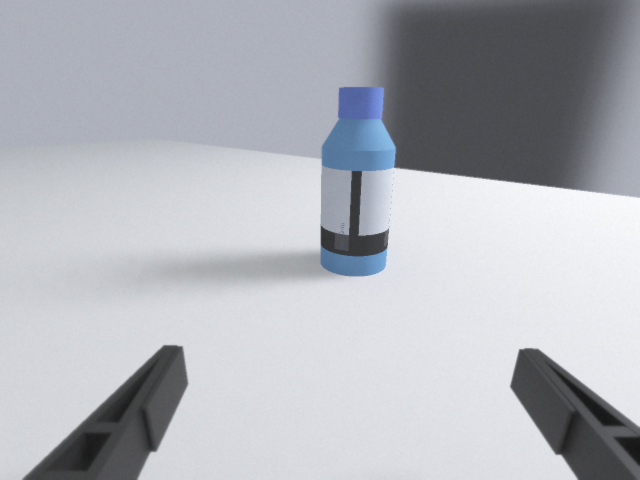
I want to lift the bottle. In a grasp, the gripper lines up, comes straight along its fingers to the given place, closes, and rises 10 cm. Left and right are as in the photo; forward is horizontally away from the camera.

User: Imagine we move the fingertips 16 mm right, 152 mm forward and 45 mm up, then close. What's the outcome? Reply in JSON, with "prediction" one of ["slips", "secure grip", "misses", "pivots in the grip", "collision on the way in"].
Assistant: {"prediction": "secure grip"}

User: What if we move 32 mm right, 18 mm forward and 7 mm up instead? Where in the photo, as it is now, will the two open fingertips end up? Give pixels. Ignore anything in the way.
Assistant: [297, 313] and [584, 315]

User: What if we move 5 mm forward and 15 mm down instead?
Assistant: [196, 393] and [497, 396]
